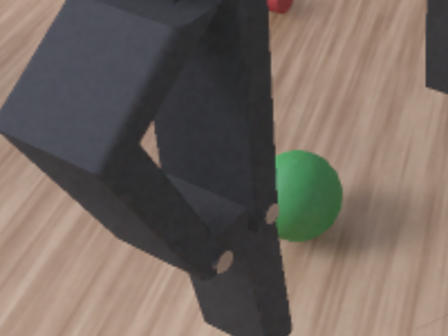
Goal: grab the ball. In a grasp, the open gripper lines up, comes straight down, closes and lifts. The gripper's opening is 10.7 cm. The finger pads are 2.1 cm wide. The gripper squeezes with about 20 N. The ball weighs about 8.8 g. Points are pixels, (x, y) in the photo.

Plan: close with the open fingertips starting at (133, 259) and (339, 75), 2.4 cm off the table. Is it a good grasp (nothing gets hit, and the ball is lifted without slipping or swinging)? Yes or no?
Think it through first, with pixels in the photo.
Way in: clear.
The fingers overlap it by 0.3 cm from their tips.
They meet a corner or a slope.
That's too steep for friction to hold.
Answer: No
